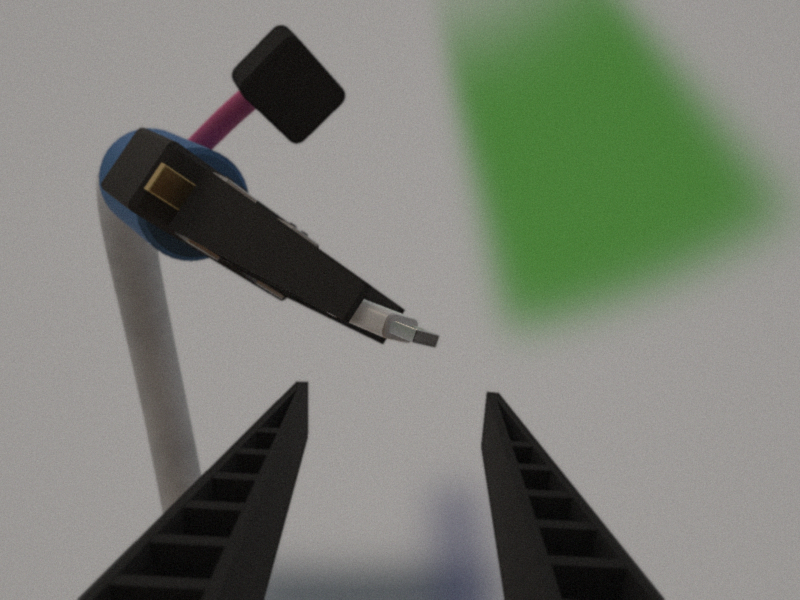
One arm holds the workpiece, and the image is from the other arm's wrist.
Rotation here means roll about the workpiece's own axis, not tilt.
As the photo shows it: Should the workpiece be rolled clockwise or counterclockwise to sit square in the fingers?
Clockwise
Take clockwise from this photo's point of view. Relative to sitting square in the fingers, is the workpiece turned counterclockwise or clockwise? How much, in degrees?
Counterclockwise, 13.9 degrees
